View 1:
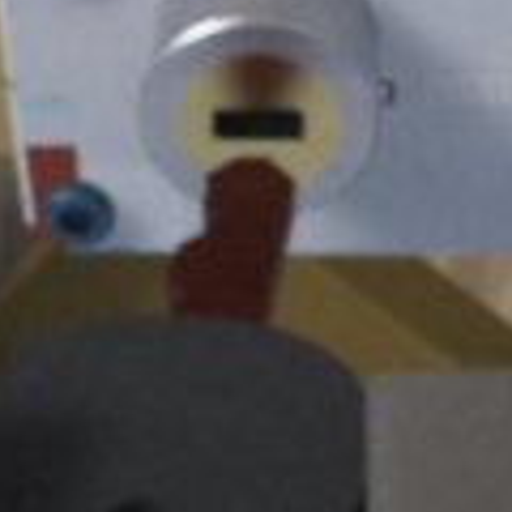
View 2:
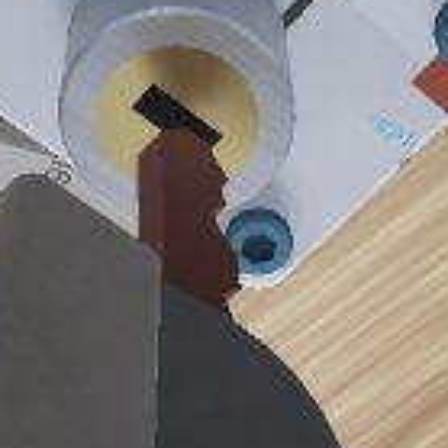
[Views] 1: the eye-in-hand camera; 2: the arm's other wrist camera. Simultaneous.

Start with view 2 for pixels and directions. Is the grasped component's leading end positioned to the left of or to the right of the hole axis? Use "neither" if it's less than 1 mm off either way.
neither
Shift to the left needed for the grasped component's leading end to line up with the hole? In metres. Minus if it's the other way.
+0.0005
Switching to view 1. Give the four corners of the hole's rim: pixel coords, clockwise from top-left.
(210, 108), (304, 109), (305, 140), (212, 139)
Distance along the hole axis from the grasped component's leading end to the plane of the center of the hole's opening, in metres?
0.0050 m
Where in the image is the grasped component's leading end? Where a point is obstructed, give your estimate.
(254, 170)
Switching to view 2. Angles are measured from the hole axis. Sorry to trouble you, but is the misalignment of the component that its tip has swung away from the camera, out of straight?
No
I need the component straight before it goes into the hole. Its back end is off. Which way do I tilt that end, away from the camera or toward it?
Toward the camera.
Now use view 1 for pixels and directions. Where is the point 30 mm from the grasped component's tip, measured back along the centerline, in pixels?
(175, 440)
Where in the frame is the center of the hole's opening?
(258, 124)
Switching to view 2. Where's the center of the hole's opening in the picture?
(177, 122)
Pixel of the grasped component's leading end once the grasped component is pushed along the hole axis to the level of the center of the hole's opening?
(183, 115)
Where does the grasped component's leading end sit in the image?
(183, 145)
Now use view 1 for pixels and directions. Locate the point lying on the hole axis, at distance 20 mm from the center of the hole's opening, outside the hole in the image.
(241, 293)
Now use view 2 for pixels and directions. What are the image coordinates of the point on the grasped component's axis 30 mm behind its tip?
(200, 428)
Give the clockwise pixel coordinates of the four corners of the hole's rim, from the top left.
(153, 82), (224, 136), (201, 160), (130, 107)
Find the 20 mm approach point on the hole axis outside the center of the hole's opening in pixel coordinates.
(177, 259)
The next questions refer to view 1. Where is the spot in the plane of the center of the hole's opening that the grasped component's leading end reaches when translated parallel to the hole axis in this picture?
(258, 132)
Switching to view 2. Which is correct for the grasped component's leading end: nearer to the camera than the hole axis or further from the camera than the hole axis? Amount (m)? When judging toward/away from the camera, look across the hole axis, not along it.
Nearer, 0.0006 m
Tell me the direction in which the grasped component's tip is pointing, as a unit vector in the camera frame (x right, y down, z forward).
[-0.09, -0.71, 0.70]
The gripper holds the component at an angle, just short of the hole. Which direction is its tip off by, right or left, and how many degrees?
Left, 2 degrees
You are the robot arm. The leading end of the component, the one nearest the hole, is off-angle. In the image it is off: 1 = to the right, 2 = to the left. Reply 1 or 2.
2
